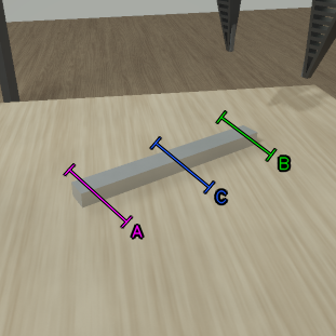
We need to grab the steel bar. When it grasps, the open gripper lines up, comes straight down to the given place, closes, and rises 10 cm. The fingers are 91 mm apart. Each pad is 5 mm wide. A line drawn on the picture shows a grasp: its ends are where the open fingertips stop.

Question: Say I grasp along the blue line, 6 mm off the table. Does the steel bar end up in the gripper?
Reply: Yes
